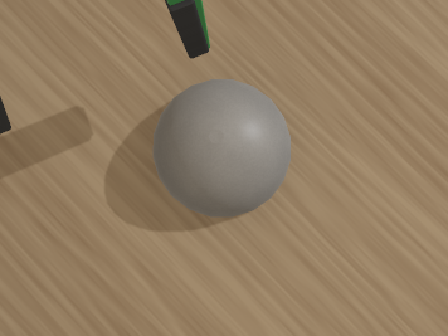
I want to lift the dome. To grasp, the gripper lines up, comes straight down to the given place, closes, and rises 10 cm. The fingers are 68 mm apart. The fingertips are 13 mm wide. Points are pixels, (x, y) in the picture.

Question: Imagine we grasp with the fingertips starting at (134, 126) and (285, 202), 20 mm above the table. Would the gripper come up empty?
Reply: Yes.
